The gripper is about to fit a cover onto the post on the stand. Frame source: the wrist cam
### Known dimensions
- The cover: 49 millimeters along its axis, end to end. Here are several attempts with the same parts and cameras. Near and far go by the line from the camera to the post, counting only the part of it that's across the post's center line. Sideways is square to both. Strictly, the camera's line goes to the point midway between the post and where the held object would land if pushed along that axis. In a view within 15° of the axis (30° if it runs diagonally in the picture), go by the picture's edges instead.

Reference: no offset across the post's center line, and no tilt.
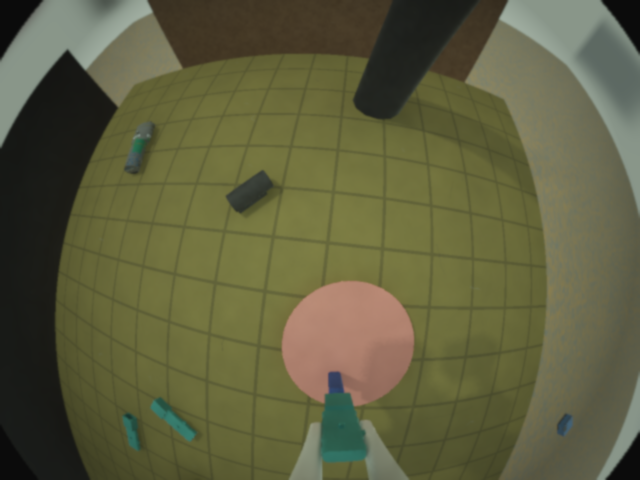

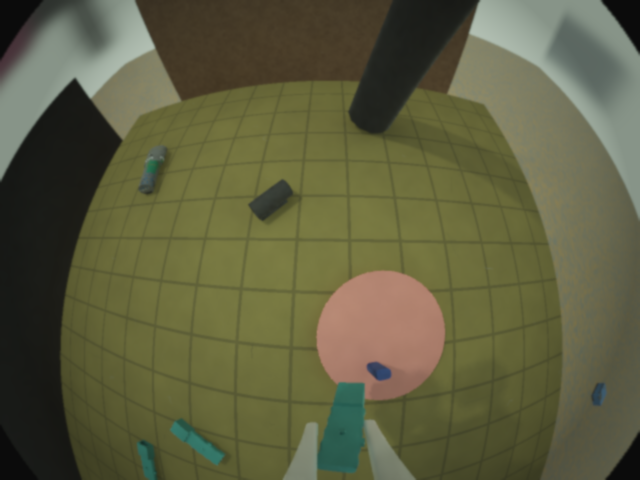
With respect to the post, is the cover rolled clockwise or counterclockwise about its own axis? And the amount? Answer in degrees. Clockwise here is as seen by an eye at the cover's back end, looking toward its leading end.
Clockwise, 5°
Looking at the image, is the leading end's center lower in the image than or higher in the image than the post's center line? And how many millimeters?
Lower, 5.4 mm
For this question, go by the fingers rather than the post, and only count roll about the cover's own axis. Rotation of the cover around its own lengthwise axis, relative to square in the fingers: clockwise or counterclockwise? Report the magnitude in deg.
Counterclockwise, 3°
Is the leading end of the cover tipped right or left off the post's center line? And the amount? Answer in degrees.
Right, 11°
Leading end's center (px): [351, 389]
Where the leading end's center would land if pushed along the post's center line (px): [350, 386]

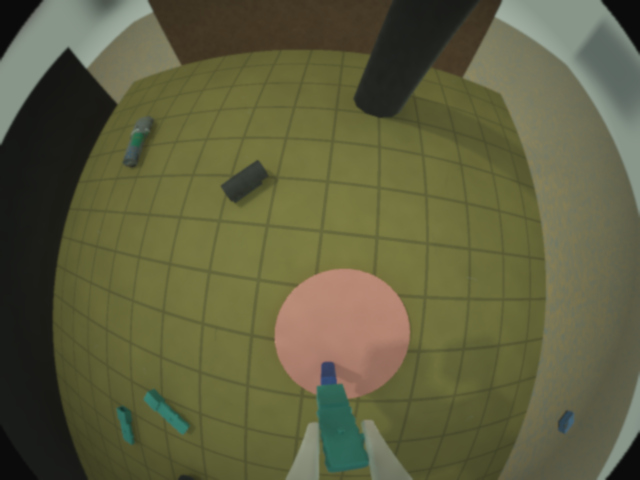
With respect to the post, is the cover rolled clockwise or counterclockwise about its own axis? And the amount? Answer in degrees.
0°
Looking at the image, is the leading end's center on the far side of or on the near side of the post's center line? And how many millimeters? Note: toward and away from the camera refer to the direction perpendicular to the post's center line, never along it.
Far side, 1.6 mm
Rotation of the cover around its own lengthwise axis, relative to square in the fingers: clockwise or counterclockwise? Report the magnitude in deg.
Clockwise, 1°
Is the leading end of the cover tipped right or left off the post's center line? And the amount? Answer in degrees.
Left, 6°
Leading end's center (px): [329, 392]
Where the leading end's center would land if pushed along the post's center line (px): [329, 385]

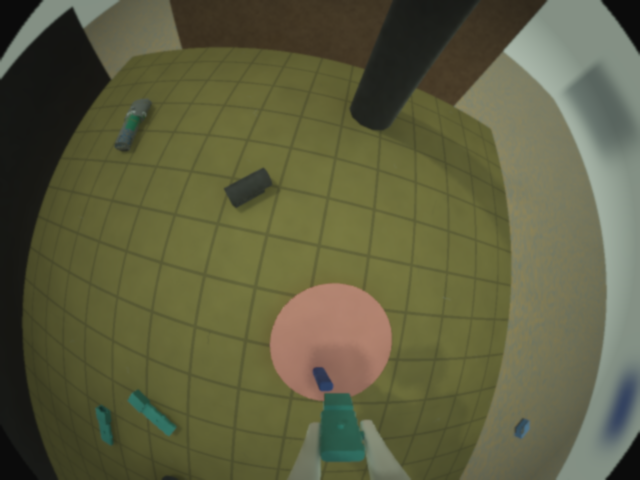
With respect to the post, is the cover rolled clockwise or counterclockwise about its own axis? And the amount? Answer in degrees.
0°
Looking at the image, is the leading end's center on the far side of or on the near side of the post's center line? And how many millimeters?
Near side, 0.4 mm
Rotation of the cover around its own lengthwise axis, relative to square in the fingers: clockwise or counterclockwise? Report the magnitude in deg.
Clockwise, 4°
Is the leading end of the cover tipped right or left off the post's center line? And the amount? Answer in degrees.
Right, 9°
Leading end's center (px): [336, 401]
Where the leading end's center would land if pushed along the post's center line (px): [328, 385]

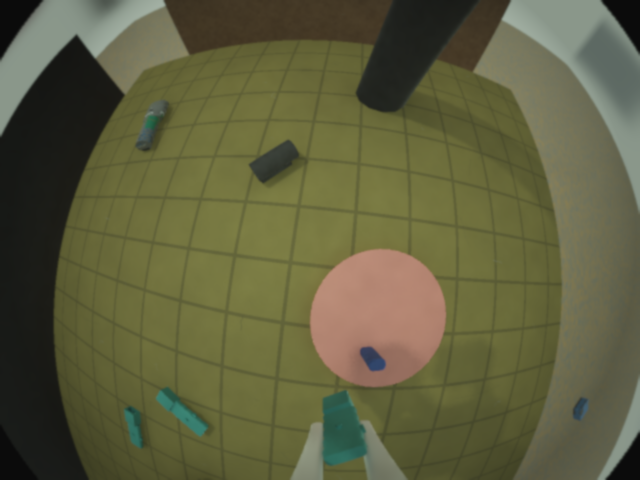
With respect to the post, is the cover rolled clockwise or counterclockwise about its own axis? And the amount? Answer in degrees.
Counterclockwise, 21°
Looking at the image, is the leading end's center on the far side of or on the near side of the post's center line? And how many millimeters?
Far side, 12.6 mm
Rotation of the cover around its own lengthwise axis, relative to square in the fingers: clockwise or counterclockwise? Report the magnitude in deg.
Counterclockwise, 21°
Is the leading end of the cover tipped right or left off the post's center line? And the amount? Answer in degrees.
0°
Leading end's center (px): [338, 401]
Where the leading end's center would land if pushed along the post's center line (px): [338, 401]

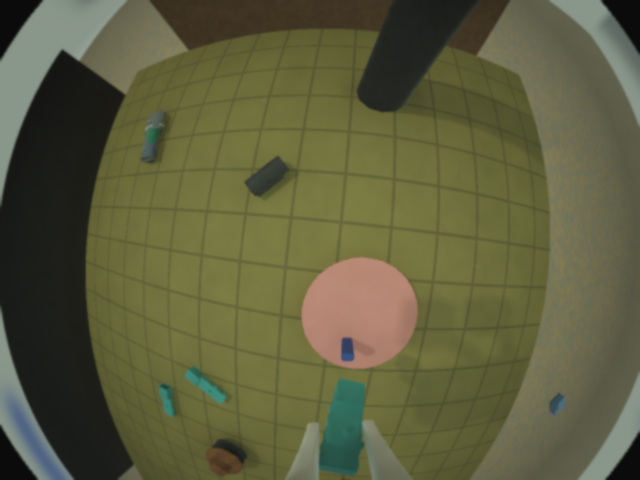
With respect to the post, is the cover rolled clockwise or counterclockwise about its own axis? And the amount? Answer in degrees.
Clockwise, 18°
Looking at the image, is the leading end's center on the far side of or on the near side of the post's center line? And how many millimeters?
Near side, 3.4 mm
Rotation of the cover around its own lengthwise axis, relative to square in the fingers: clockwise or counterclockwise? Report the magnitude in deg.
Clockwise, 15°
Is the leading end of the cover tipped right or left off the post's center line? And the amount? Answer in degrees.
Right, 7°
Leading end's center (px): [349, 387]
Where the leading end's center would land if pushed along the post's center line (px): [347, 353]
